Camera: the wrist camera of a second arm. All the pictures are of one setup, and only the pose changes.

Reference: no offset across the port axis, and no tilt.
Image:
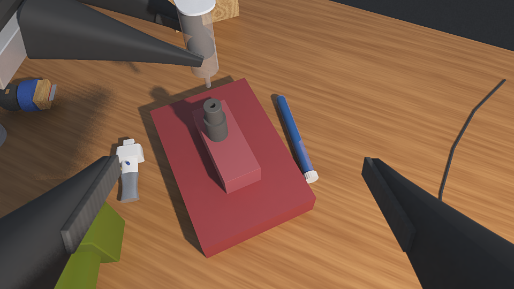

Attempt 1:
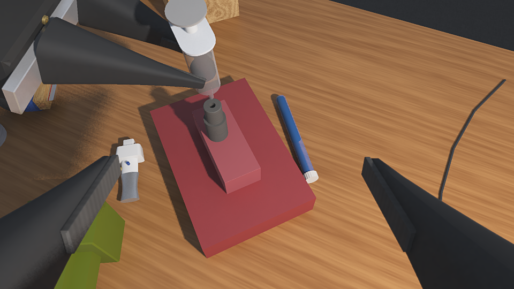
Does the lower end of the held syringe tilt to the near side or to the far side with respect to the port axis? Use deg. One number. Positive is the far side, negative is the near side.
+8
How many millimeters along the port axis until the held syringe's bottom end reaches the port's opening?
5 mm

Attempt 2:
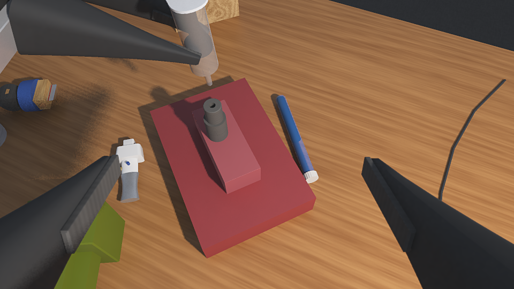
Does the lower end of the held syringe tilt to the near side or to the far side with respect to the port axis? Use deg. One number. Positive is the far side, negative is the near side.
0
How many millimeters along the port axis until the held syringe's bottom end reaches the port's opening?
28 mm

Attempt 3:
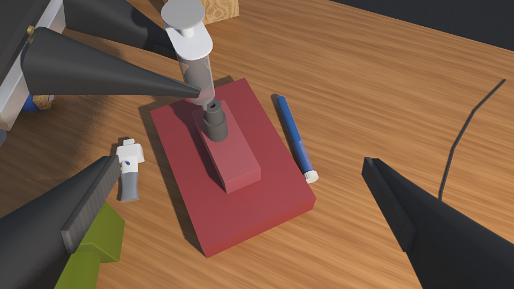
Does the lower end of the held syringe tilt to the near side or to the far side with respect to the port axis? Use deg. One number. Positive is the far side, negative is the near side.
+4
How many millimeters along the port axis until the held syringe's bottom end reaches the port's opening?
8 mm

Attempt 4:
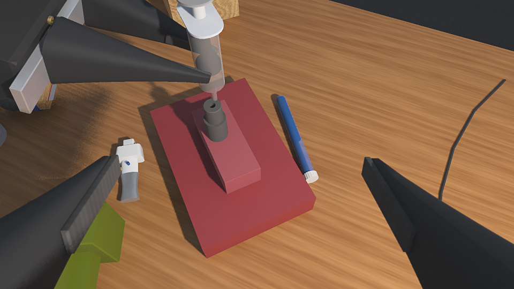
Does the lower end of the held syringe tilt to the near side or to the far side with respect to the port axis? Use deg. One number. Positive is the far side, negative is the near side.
0
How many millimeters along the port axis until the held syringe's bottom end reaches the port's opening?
7 mm

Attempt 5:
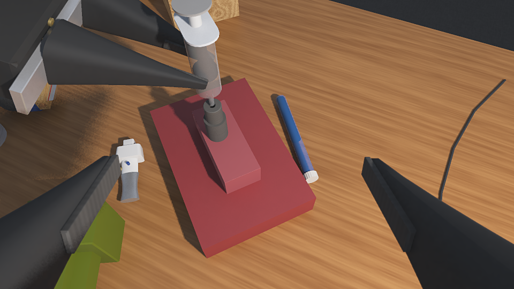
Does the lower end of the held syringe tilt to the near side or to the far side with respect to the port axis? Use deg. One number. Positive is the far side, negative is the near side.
0
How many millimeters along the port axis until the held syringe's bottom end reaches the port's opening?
1 mm
